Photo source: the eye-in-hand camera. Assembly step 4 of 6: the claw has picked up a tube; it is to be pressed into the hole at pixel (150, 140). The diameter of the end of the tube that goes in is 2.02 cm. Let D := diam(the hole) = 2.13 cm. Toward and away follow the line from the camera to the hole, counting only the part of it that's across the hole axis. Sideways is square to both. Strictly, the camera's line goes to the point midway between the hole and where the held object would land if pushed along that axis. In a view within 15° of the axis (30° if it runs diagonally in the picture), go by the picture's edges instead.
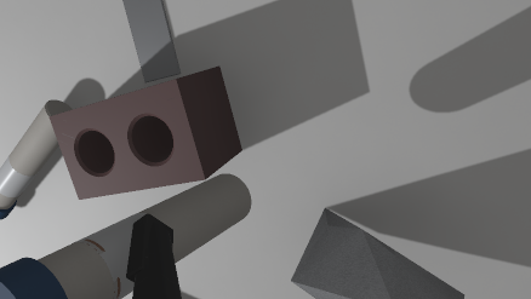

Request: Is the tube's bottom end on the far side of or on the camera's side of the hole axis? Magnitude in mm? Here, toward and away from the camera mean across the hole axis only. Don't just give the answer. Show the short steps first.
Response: Leading end at (230, 197), hole at (150, 140)
Gap along the axis ≈ 7.9 mm
Pushed straight in, it lands at (237, 190)
Its miss has a component of 43.3 px towards the camera
Scale that way ≈ 2.0 px/mm
Offset = 43.3 / 2.0 = 21.6 mm
=> 21.6 mm to the camera's side
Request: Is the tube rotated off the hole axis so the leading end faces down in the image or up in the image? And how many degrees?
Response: 8 degrees down
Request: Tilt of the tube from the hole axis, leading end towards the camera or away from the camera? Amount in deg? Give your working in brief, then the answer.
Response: If it were straight, the tube would be seen about 31° from end-on
It's seen about 37° from end-on
Its back end leans 37 - 31 = 6° away from the camera, so its leading end points towards the camera
=> 6 degrees towards
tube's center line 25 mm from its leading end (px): (194, 217)
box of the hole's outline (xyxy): [130, 116, 171, 163]
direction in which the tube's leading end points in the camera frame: [0.59, -0.27, 0.76]
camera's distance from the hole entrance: 20.2 cm
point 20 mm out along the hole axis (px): (125, 152)
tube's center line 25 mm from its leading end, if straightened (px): (204, 222)
